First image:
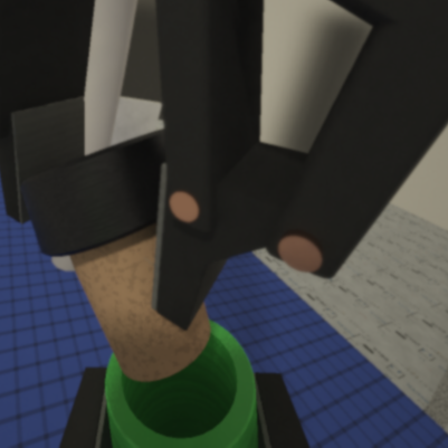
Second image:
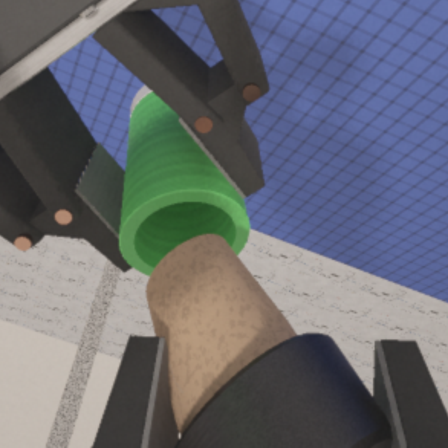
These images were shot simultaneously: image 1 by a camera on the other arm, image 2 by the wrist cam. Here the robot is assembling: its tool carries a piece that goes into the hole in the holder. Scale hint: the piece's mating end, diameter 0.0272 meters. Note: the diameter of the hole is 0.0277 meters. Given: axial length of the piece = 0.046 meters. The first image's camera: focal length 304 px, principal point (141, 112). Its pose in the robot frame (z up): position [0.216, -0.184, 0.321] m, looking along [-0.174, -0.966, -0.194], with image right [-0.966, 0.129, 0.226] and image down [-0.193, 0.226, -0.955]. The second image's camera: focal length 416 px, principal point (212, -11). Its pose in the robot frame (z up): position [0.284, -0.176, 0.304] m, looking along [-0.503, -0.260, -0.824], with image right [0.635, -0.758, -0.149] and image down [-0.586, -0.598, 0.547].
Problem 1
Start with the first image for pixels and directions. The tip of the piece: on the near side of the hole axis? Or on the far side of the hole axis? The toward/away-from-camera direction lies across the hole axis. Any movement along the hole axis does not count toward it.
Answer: Near side

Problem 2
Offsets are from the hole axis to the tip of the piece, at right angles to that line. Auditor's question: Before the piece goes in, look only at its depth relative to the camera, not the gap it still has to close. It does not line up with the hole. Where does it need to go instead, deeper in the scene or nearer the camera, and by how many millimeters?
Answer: Deeper in the scene, 2.5 mm

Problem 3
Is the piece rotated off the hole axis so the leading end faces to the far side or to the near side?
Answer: Near side

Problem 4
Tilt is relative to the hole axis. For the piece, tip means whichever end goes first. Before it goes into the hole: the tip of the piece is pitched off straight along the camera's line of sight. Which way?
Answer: Toward the lens
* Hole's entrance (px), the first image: (177, 369)
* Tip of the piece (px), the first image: (164, 340)
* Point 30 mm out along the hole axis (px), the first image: (167, 257)
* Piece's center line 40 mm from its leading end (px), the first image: (105, 175)
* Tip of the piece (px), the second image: (188, 270)
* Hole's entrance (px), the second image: (185, 238)
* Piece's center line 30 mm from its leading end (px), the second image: (258, 415)
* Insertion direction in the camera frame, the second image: [-0.12, -0.39, 0.91]
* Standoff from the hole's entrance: 11.0 mm
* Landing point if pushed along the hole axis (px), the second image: (185, 229)
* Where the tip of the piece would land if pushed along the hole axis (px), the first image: (168, 381)
